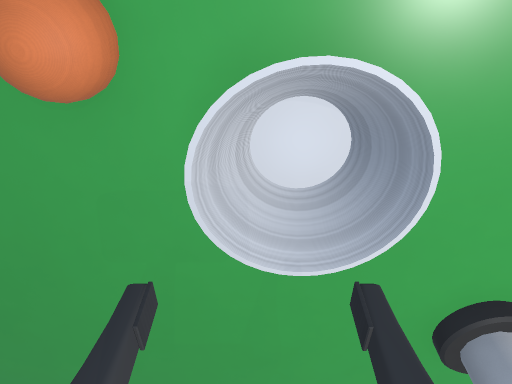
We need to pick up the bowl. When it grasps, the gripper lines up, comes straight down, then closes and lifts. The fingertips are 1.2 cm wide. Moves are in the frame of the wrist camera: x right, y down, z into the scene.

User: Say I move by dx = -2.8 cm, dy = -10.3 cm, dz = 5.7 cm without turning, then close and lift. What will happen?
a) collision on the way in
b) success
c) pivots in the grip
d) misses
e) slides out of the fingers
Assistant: a

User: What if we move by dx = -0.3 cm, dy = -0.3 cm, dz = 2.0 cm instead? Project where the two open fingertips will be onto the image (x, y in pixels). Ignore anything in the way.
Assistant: (162, 270) and (328, 270)

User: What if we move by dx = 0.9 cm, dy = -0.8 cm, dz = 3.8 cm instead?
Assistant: (201, 250) and (349, 250)

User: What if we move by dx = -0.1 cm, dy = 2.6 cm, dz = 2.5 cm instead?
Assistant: (170, 337) and (331, 338)

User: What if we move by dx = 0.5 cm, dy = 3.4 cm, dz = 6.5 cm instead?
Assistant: (200, 321) and (326, 321)
